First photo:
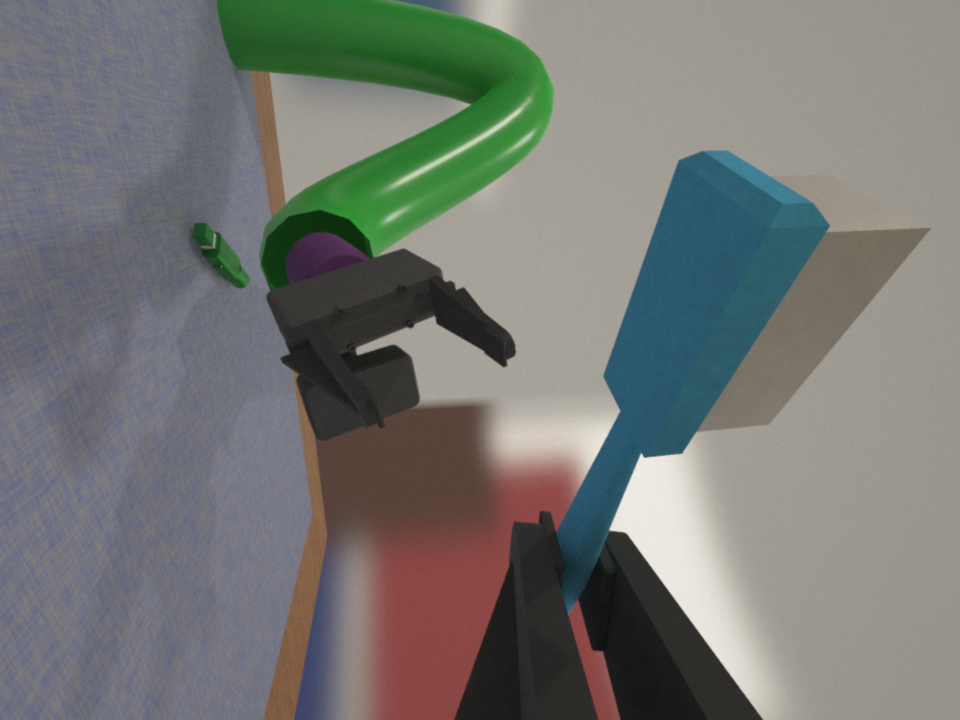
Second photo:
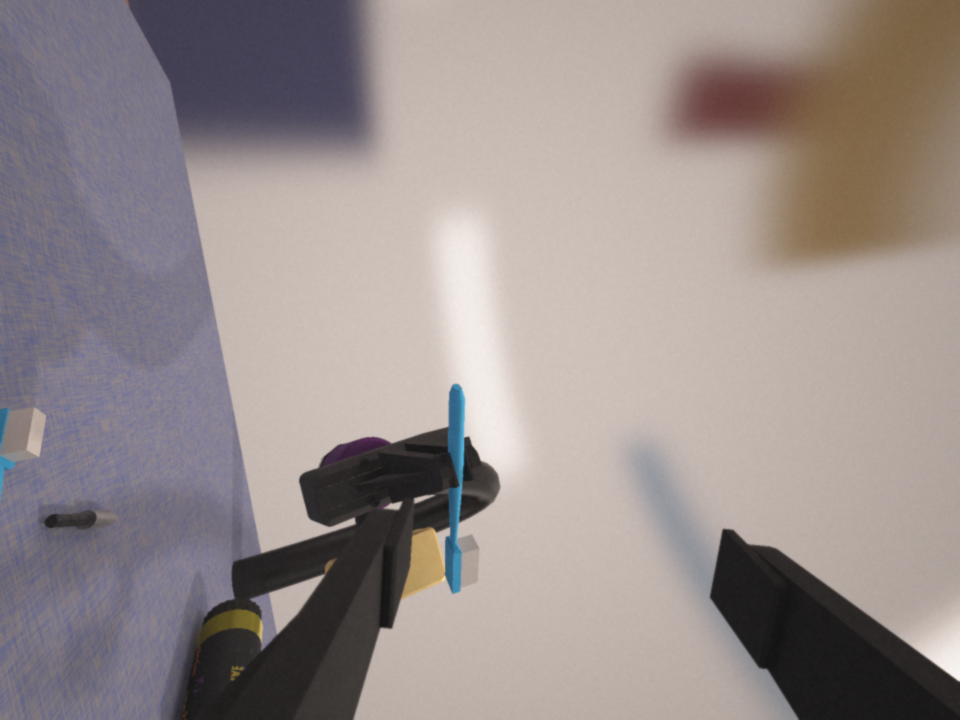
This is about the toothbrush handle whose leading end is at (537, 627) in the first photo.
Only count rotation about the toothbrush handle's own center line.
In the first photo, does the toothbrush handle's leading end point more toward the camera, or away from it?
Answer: Away
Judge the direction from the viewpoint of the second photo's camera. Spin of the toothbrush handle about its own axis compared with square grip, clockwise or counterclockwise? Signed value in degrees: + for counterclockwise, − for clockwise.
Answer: -13
